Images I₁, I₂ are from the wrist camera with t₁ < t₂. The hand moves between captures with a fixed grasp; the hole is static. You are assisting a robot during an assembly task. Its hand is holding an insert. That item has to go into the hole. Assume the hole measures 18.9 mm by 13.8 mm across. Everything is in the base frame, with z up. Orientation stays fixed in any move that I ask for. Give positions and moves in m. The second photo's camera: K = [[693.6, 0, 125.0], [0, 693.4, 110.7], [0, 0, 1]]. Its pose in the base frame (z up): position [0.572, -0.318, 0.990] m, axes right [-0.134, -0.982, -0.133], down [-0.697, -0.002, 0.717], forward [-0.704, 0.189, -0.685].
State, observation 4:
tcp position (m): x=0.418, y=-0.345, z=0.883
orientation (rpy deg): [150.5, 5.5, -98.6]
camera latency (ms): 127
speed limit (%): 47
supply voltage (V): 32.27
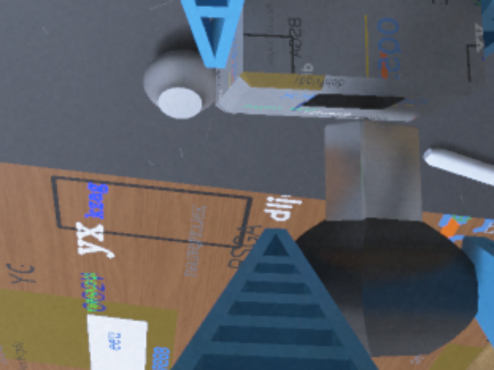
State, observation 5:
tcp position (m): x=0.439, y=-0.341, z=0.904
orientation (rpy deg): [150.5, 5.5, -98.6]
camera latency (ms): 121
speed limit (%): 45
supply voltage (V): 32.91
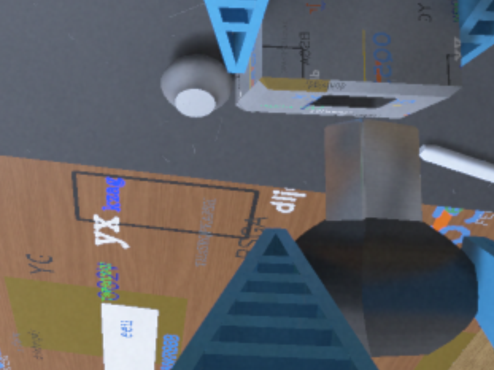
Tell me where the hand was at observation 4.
x=0.418, y=-0.345, z=0.883
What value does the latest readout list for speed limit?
45%
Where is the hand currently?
x=0.439, y=-0.341, z=0.904
